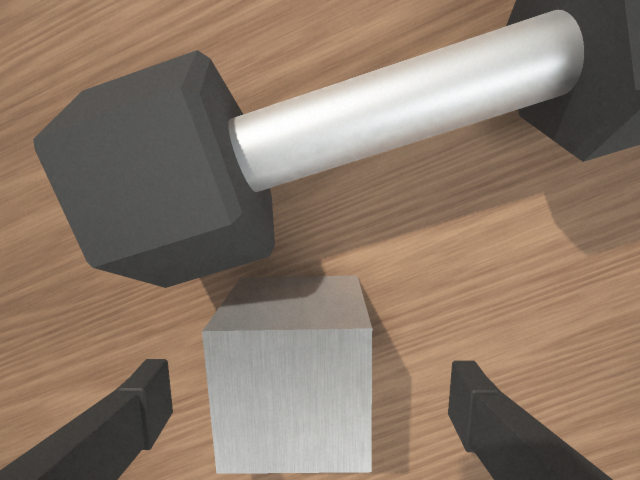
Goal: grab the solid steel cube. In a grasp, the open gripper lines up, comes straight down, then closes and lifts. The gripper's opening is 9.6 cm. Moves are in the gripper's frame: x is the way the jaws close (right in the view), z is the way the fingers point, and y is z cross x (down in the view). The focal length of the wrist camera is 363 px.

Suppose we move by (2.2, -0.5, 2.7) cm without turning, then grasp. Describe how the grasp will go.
A finger hits the solid steel cube on the way in.

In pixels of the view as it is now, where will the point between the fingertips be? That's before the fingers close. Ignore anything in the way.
(364, 337)

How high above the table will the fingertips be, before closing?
1.1 cm

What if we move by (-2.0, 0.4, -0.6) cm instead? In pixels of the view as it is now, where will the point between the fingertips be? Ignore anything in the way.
(249, 409)

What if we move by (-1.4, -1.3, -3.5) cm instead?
(244, 426)

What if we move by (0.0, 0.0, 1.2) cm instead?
(312, 367)

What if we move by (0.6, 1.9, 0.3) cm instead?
(328, 429)

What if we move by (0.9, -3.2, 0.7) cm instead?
(336, 291)

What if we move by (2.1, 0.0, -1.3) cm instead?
(375, 413)

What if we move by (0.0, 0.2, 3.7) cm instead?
(313, 340)
